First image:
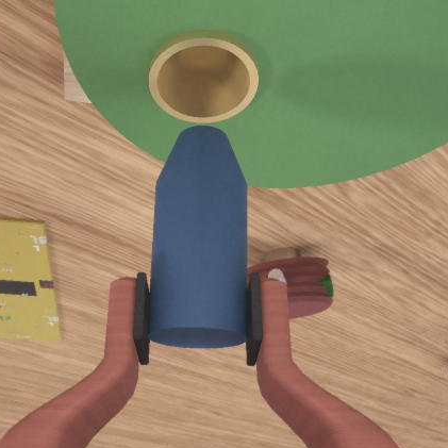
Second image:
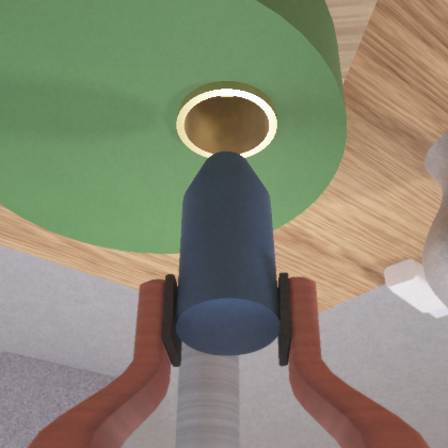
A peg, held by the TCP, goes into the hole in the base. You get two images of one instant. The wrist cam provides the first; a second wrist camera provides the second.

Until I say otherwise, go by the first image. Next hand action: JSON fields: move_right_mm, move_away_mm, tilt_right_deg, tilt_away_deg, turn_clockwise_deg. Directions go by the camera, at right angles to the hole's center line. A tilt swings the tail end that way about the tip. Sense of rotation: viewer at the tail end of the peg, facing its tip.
{"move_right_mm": 0.1, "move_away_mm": -2.0, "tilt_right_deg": 1, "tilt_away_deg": -10, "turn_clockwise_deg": 0}
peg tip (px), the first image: x=202, y=139
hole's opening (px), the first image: x=203, y=84
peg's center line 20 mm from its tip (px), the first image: x=200, y=217
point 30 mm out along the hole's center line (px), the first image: x=203, y=181
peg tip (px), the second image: x=226, y=169
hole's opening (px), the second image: x=226, y=127
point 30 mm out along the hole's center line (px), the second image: x=225, y=220
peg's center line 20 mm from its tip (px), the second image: x=226, y=227
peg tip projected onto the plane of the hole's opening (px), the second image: x=226, y=121
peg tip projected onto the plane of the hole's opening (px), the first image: x=202, y=90
